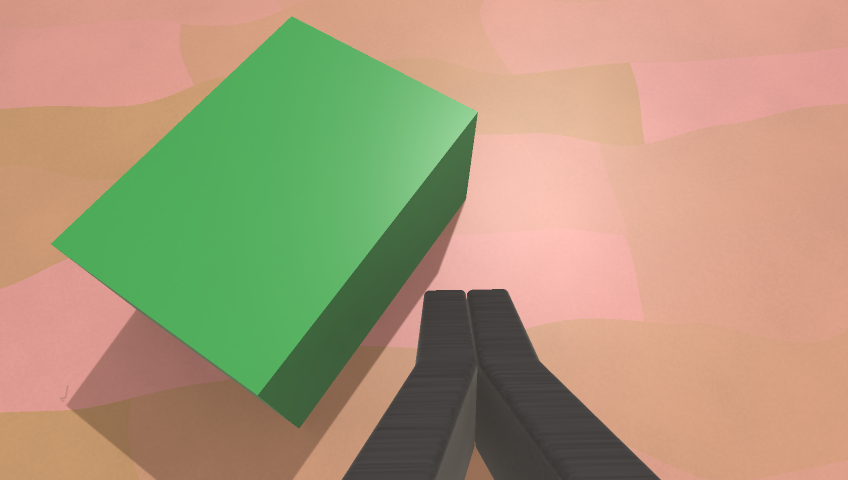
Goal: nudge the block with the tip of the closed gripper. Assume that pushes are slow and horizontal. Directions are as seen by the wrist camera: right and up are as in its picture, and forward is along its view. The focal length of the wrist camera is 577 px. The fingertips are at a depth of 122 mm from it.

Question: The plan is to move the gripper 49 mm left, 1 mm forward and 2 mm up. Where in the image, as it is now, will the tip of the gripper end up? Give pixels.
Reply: (236, 323)

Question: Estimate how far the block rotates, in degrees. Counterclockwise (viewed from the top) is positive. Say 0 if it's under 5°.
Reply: -37

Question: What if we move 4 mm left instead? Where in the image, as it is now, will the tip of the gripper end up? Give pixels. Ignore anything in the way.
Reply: (447, 332)

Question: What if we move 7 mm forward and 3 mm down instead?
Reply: (463, 342)

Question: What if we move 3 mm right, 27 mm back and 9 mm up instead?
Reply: (497, 301)

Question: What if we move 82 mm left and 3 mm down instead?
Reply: (76, 348)

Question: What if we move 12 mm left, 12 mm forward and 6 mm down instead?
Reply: (408, 349)

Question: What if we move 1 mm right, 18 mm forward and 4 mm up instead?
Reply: (465, 305)
